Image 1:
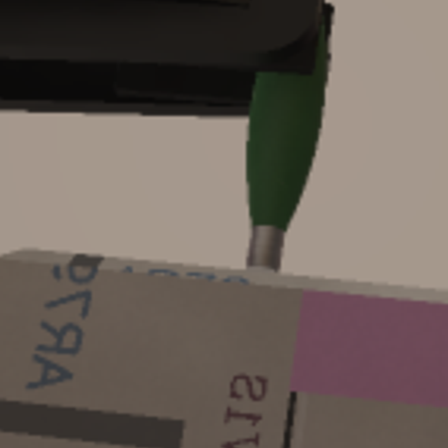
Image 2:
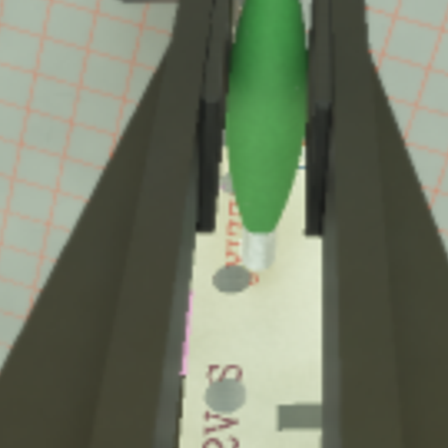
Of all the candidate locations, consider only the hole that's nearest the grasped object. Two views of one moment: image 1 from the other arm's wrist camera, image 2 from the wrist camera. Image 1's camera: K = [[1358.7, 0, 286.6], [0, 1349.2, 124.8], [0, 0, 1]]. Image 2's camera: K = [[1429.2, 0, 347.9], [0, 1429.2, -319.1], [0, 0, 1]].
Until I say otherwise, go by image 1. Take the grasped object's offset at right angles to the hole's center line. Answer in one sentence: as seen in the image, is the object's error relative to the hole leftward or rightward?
Its error is leftward.
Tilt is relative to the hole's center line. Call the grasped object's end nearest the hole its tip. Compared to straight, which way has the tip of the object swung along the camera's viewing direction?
Away from the camera
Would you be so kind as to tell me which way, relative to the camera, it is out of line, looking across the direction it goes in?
Toward the camera
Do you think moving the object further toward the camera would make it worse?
Yes
